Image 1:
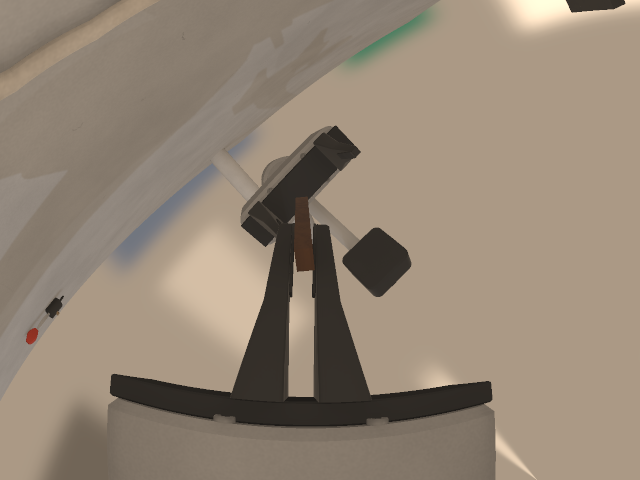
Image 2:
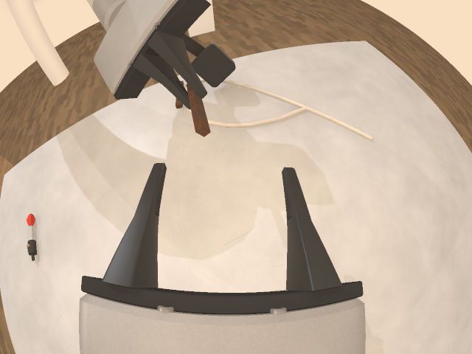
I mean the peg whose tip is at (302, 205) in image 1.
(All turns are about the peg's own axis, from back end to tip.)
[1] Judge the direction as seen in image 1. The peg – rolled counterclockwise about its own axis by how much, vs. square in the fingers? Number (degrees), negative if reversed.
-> 7
